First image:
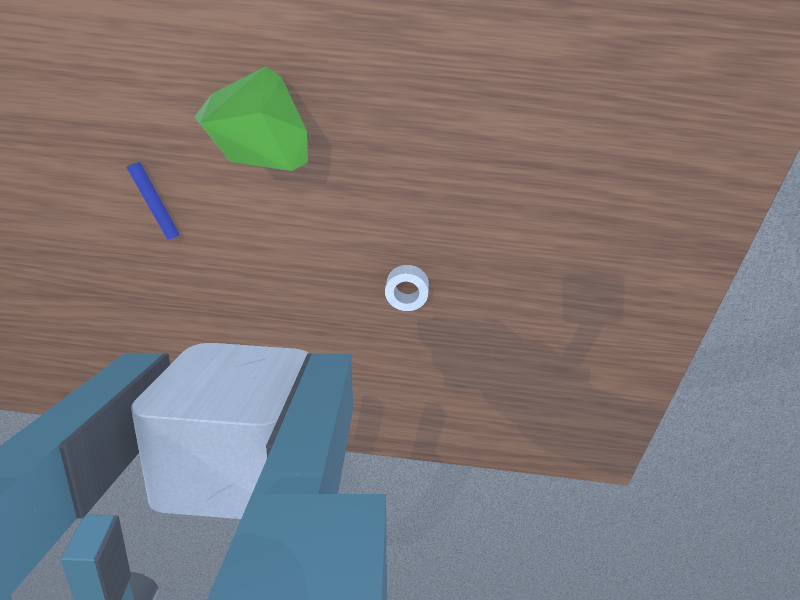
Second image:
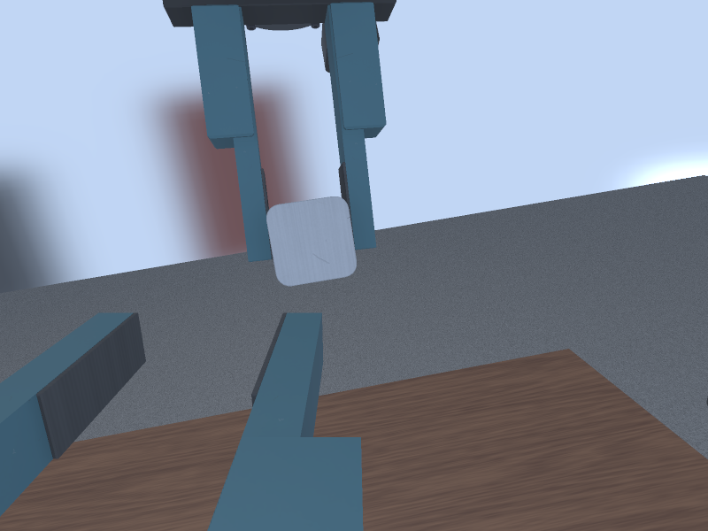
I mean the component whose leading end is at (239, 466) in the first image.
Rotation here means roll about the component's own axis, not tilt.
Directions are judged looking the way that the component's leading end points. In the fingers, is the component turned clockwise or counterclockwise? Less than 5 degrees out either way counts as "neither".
neither
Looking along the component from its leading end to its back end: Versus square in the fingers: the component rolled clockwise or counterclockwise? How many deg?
3 degrees counterclockwise
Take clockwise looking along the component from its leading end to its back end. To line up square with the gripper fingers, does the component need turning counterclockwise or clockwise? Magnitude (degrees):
3 degrees clockwise
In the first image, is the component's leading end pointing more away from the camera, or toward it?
away
